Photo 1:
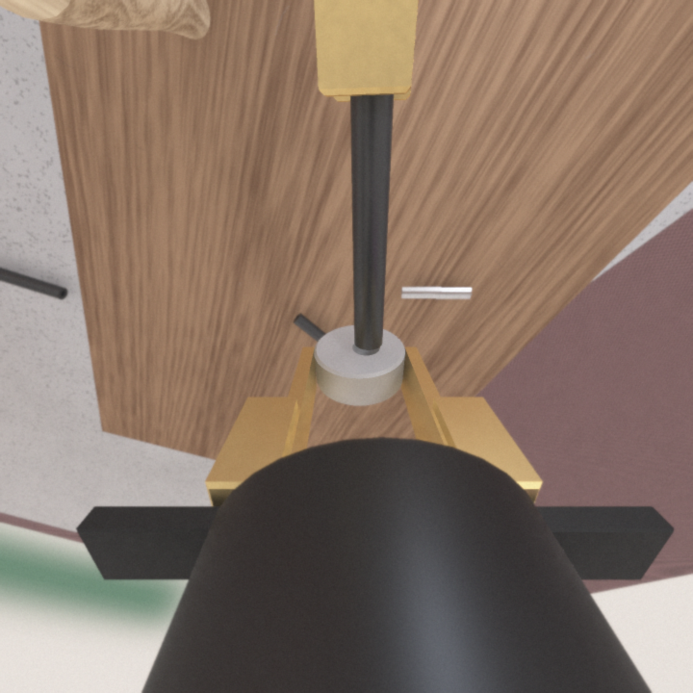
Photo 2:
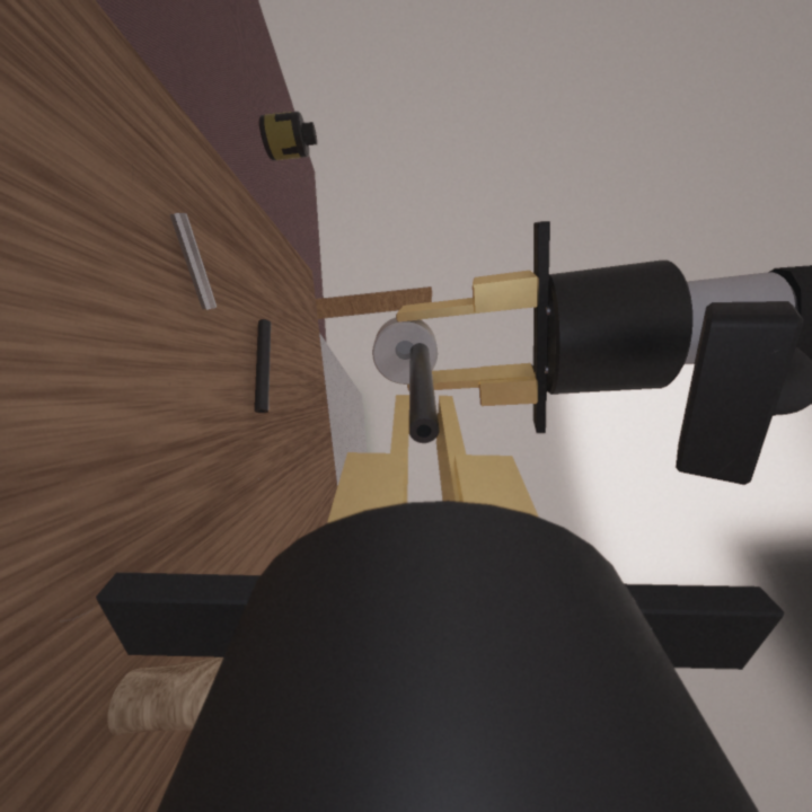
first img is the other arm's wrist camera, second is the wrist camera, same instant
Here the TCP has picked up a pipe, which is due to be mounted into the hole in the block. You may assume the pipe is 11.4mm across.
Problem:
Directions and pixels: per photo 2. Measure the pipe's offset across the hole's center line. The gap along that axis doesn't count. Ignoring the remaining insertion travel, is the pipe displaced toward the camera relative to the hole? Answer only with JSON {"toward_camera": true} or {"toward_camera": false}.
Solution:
{"toward_camera": true}
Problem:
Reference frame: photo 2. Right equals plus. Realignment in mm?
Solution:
-8.5 mm
